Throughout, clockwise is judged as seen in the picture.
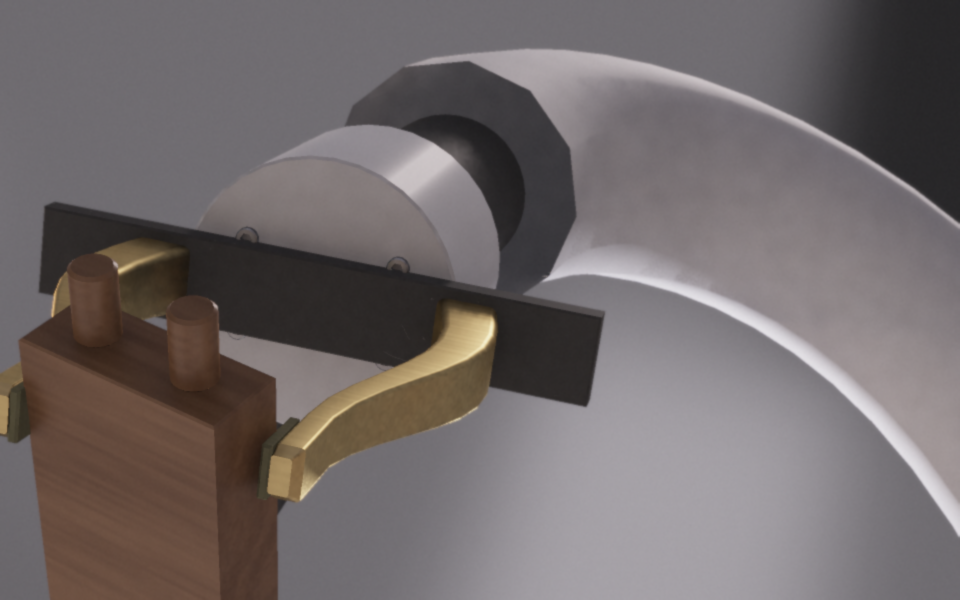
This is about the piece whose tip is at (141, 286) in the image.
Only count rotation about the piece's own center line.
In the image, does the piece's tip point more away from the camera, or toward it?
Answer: toward
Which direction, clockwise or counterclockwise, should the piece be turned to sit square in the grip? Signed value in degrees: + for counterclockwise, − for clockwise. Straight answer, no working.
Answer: 16
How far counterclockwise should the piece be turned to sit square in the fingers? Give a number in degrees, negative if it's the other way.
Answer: 16
